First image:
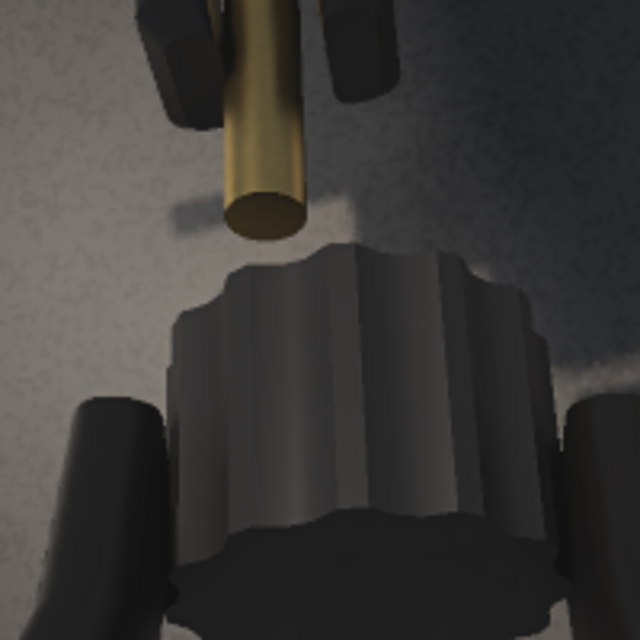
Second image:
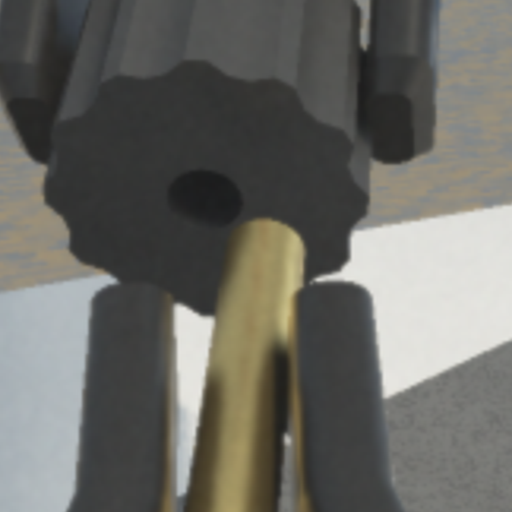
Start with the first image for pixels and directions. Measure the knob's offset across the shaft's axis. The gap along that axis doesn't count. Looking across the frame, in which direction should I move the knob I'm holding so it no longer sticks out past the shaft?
To the left.
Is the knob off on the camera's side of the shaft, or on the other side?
the other side
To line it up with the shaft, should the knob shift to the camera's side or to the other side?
the camera's side
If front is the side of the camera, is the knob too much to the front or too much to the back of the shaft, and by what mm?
Too much to the back, 2.7 mm.
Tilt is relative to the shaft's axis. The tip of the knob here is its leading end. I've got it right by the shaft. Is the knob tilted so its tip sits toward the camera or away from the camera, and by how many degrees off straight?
Tip away from the camera, 3°
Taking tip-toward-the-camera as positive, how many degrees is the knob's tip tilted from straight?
-3 degrees
